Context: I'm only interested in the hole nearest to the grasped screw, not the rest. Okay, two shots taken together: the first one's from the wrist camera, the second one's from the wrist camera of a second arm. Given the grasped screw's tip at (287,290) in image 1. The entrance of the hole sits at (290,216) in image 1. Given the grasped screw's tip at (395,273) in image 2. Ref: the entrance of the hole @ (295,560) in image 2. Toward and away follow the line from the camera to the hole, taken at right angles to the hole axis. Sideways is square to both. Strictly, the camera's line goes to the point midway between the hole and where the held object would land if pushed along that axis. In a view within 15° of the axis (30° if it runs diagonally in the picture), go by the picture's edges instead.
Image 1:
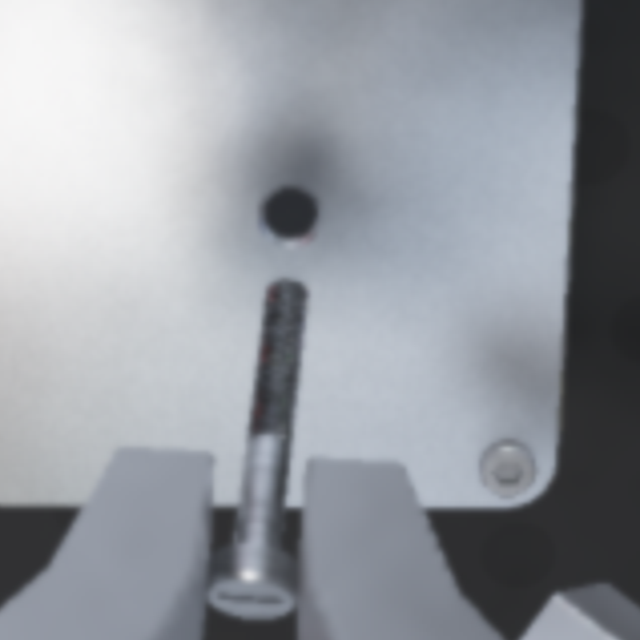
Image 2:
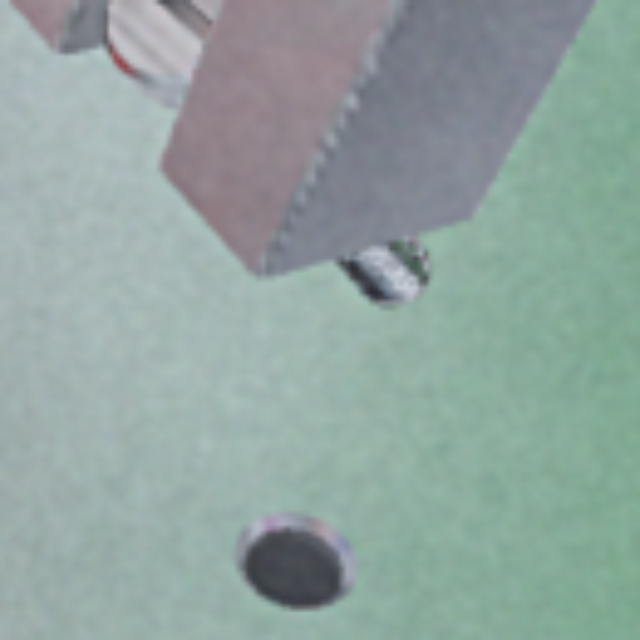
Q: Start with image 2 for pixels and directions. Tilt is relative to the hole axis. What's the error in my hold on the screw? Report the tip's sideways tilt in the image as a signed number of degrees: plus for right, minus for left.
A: 24°

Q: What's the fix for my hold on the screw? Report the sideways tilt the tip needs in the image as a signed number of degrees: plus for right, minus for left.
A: -24°

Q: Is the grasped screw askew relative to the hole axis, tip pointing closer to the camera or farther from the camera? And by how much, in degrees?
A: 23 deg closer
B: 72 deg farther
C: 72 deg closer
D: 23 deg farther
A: D

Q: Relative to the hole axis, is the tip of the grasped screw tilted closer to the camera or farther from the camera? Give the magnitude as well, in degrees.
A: 23 deg farther

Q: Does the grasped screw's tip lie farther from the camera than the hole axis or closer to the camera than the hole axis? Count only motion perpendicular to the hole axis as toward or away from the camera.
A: farther

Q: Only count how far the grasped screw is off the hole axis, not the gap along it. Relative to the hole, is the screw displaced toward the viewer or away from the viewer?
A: Away from the viewer
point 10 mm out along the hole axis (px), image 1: (289,252)
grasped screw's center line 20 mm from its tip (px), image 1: (264,486)
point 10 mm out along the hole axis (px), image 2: (325,451)
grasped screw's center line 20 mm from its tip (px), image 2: (258,105)
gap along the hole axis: 24 mm
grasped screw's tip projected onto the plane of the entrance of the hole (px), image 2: (318,549)
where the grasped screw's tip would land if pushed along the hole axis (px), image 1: (290,201)
